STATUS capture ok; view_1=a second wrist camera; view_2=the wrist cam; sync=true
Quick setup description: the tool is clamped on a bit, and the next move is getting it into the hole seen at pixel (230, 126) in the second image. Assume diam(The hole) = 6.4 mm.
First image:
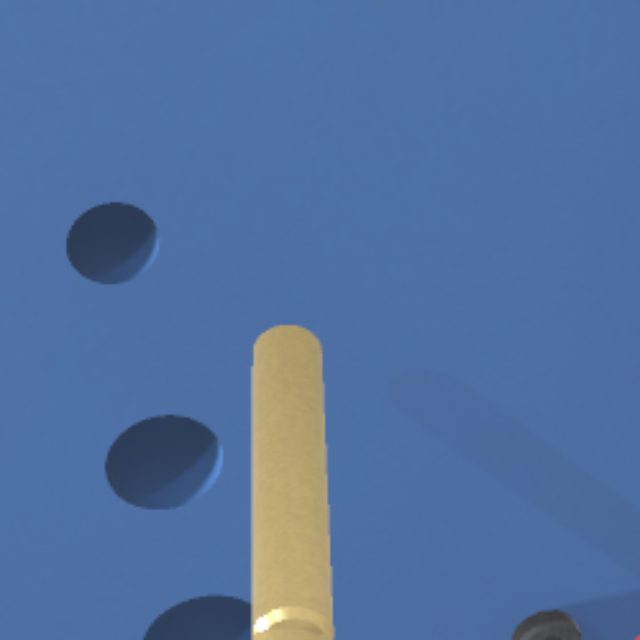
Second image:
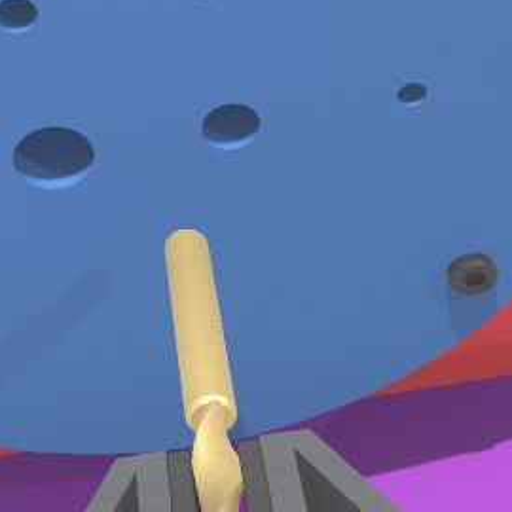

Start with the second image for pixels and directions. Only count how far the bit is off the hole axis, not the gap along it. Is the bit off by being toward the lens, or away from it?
Away from the lens, 9.9 mm.
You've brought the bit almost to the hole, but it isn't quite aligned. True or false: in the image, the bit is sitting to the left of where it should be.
True
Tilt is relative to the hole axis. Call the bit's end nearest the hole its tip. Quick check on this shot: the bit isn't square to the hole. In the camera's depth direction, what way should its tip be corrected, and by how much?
Toward the camera, 10°
